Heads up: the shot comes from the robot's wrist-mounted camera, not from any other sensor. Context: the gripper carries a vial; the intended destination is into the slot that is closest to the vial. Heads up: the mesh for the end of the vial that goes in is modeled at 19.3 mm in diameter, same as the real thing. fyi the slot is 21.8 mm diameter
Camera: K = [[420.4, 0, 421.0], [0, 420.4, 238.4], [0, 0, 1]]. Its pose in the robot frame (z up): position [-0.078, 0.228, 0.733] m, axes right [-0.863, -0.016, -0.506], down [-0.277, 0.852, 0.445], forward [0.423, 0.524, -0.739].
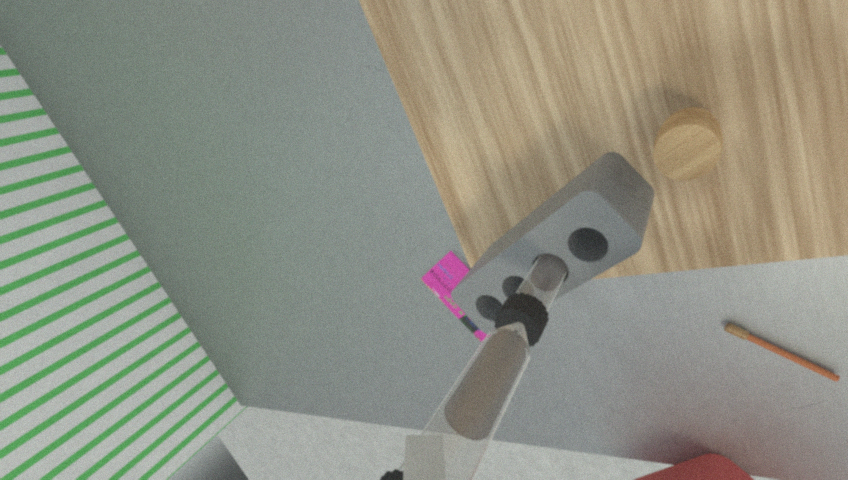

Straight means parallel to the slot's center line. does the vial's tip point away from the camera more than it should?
yes
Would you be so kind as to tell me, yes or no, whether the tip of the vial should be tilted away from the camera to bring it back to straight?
No
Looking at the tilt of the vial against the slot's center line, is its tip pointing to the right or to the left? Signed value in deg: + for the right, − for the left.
0
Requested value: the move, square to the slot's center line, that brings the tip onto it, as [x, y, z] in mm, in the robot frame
[-12.0, -4.4, 0.0]
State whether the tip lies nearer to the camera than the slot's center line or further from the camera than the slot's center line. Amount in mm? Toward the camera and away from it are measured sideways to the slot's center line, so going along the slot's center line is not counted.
6.6 mm further
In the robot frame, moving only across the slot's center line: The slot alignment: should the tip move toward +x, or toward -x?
-x
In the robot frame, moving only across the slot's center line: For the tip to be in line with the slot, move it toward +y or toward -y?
-y
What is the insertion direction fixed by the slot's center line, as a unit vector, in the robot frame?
[0.00, 0.00, -1.00]
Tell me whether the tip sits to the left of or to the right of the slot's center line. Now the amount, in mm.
10.9 mm left
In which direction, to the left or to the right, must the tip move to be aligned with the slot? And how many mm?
10.9 mm right
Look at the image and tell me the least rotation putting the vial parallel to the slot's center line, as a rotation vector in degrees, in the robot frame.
[-7, 1, 0]
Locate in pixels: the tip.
(519,327)
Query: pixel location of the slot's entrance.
(587,245)
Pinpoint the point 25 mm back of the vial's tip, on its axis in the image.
(500,359)
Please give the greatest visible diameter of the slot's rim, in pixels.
41
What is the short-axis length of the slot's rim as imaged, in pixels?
34
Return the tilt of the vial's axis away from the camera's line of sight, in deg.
37
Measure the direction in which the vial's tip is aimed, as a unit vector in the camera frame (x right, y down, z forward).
[0.48, -0.35, 0.80]
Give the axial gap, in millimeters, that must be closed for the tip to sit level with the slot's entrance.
78.1 mm
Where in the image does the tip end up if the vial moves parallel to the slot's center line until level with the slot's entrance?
(564,246)
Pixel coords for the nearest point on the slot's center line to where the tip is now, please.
(547,329)
